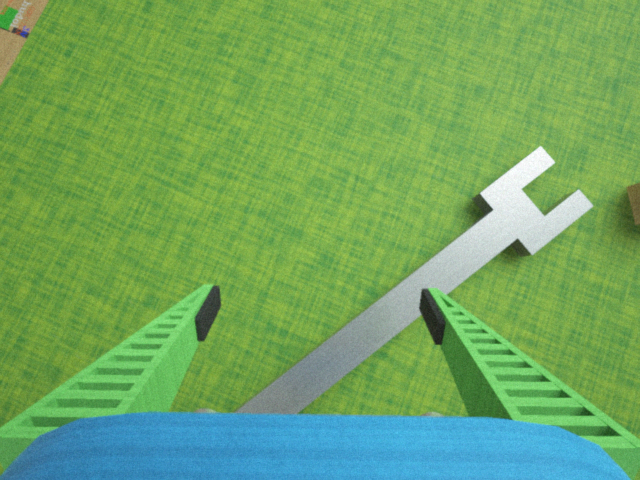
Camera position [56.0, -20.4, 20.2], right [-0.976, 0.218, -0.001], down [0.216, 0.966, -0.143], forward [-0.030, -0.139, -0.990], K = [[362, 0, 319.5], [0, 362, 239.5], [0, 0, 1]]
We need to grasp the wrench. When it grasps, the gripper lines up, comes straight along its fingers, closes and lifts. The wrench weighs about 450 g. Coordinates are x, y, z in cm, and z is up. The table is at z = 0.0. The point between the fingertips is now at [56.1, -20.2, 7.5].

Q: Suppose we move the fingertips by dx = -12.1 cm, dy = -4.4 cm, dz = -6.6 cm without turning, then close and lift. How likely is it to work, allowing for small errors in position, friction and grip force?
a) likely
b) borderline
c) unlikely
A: c

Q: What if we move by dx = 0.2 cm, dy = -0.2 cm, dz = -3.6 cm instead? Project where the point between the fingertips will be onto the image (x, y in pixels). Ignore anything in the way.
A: [315, 293]

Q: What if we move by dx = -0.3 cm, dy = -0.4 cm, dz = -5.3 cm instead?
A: [325, 286]

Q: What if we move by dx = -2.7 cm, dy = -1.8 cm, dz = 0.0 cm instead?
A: [383, 228]

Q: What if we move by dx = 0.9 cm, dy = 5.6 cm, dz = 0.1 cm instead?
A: [331, 475]

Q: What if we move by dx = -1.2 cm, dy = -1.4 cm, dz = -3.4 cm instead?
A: [339, 258]
